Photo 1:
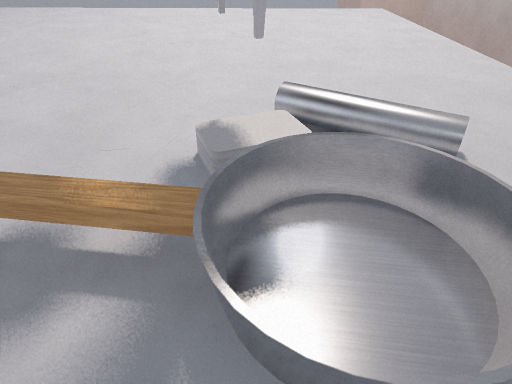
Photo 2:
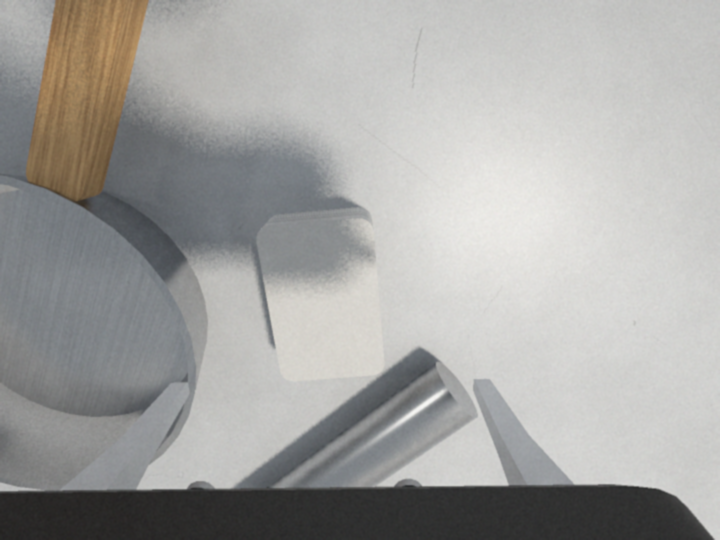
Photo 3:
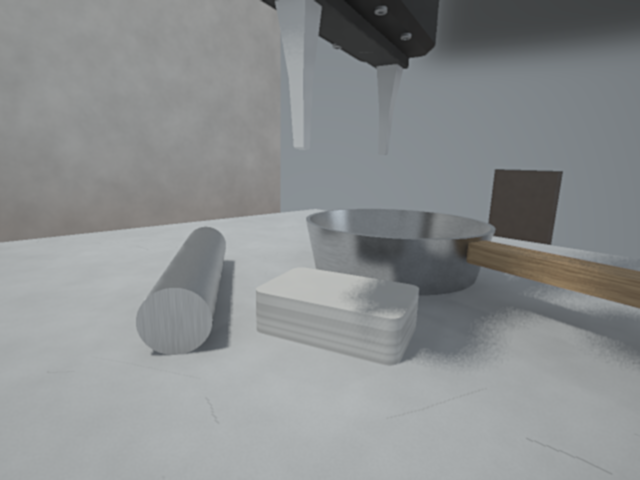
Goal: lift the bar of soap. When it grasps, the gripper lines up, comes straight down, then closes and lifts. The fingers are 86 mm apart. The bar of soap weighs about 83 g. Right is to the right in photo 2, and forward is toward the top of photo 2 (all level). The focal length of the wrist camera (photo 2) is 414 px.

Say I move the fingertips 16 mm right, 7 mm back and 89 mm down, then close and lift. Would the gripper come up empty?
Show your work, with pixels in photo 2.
Open fingertips: (289, 291) and (458, 289)
Their height above the table: 10 mm
Way in: a finger hits the bar of soap at (277, 306).
Answer: Yes.
